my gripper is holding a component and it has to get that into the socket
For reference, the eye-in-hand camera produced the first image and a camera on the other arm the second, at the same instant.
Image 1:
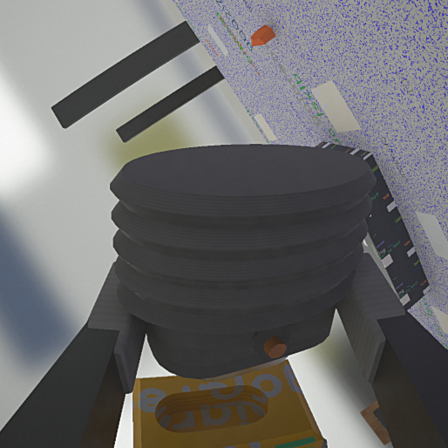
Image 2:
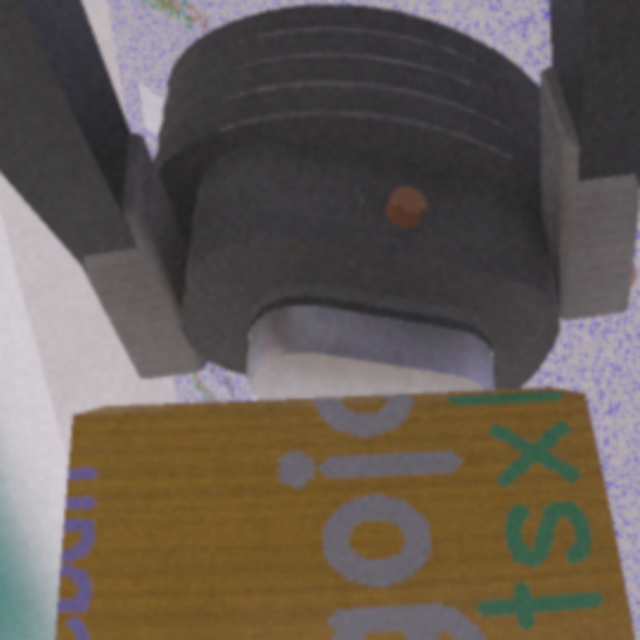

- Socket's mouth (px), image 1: (212, 408)
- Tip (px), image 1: (238, 357)
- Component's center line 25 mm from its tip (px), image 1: (246, 277)
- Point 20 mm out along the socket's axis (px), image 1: (209, 359)
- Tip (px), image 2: (372, 397)
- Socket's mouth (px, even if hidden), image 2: (306, 466)
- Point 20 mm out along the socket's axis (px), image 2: (297, 311)
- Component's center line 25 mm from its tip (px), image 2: (369, 237)
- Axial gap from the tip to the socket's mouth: 12 mm
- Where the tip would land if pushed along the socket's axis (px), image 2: (382, 493)
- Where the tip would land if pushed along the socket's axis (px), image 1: (238, 386)
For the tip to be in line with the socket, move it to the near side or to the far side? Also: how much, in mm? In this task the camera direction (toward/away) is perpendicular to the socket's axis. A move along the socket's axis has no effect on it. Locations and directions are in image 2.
7 mm to the near side
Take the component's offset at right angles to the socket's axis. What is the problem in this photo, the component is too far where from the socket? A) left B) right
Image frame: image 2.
B
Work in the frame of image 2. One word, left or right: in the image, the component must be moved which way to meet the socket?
left
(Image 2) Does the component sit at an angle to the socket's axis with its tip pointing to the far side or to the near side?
Near side
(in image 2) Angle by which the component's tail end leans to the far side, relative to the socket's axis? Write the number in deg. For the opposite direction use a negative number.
2
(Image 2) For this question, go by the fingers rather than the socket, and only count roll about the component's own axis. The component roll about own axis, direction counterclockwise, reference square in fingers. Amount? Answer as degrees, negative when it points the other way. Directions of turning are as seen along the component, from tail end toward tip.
23
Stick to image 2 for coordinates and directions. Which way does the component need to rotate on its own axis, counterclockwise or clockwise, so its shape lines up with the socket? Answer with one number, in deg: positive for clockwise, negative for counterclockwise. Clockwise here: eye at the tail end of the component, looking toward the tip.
13
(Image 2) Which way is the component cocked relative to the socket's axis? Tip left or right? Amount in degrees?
4° left
